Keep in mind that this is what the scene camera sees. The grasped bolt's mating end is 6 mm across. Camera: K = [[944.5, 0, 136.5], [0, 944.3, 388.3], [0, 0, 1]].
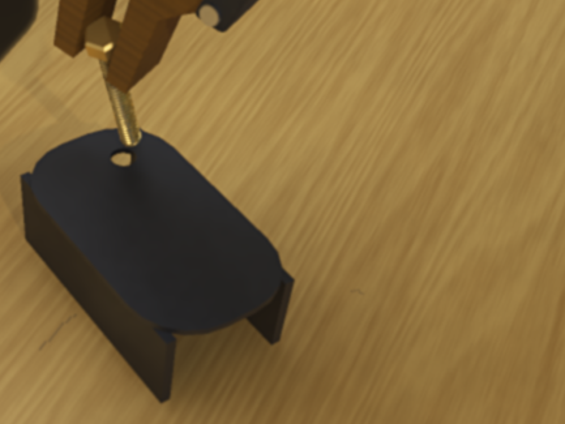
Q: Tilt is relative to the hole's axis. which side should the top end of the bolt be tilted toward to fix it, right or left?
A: right
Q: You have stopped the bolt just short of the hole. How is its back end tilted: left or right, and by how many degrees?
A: Left, 10°
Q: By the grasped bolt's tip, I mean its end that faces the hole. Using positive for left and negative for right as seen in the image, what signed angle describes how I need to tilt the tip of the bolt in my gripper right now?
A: 10°
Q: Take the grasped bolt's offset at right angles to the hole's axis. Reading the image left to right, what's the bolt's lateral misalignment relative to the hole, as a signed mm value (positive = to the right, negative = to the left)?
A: +1.9 mm
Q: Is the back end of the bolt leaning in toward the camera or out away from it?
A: toward
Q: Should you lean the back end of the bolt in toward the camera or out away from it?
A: away
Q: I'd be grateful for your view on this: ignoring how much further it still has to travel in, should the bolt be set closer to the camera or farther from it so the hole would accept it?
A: closer
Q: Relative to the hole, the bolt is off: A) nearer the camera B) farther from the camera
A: B
